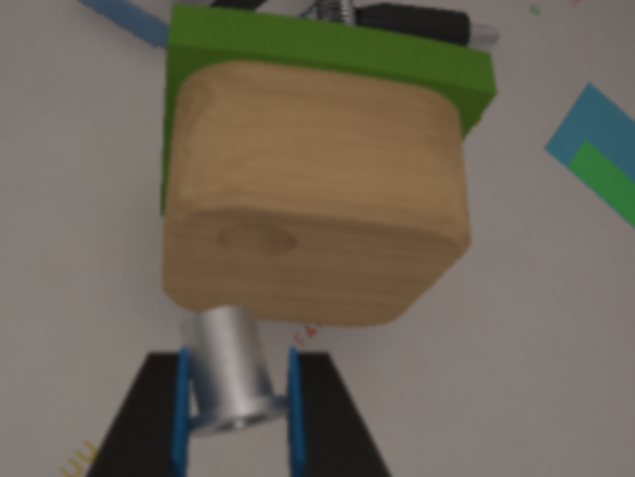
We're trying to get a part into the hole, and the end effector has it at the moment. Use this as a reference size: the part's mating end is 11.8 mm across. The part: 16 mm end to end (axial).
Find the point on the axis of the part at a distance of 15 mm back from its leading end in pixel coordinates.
(239, 414)

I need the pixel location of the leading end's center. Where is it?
(215, 320)

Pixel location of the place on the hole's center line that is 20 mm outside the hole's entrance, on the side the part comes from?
(251, 367)

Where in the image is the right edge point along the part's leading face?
(253, 312)

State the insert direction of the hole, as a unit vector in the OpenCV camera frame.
[0.05, -0.97, 0.23]

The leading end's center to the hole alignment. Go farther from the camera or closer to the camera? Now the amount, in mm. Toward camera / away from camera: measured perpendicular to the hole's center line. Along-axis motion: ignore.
closer, 4 mm

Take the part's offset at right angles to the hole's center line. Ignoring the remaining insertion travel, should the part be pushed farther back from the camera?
No.

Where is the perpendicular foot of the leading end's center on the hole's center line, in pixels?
(253, 314)

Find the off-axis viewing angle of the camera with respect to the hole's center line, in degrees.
65°

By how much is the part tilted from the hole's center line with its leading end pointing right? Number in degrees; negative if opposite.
-17

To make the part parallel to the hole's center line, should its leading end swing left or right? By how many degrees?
right, 17°

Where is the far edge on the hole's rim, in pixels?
(255, 257)

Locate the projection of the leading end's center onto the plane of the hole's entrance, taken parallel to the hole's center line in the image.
(220, 249)

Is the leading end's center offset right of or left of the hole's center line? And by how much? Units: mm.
left, 6 mm

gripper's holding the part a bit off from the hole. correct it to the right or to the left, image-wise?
to the right

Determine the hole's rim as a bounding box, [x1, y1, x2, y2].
[217, 223, 296, 257]

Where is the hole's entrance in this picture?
(256, 241)

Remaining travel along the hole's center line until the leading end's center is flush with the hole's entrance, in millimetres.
12 mm

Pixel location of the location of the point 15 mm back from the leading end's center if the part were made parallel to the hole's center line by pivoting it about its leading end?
(210, 416)

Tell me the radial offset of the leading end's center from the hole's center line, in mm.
7 mm
